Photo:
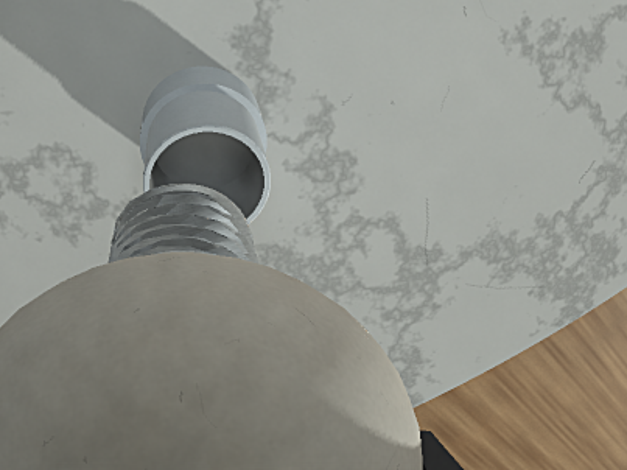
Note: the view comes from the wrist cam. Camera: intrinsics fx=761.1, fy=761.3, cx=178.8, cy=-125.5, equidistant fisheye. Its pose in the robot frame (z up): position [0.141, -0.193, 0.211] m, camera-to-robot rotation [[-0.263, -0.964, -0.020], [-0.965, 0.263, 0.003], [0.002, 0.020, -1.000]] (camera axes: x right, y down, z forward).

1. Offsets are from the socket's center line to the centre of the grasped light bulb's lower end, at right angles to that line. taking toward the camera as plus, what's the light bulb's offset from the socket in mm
+6.9 mm

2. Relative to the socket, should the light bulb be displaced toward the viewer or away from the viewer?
Away from the viewer

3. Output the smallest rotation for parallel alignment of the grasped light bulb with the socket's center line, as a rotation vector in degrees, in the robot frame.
[1, 1, 0]

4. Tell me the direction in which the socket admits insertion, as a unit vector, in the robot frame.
[0.00, 0.00, -1.00]

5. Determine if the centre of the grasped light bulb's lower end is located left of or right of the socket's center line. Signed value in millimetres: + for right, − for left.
-5.7

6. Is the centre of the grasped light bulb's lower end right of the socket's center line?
No

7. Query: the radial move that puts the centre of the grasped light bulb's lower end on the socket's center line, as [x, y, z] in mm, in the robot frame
[-8.0, -4.1, 0.0]

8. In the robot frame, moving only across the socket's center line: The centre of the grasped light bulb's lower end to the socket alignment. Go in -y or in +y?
-y

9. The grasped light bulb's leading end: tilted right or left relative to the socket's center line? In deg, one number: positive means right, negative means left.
0

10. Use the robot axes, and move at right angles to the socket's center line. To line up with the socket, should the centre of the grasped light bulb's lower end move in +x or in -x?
-x
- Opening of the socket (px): (207, 184)
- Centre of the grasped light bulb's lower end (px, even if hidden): (182, 241)
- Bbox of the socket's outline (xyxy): [149, 132, 264, 233]
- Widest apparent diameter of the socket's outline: 115 px
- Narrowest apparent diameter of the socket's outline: 101 px
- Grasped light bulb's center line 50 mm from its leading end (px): (182, 425)
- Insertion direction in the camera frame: [0.00, -0.02, 1.00]
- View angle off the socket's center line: 25°
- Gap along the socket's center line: 40.7 mm
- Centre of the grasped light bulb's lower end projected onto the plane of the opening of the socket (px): (181, 159)
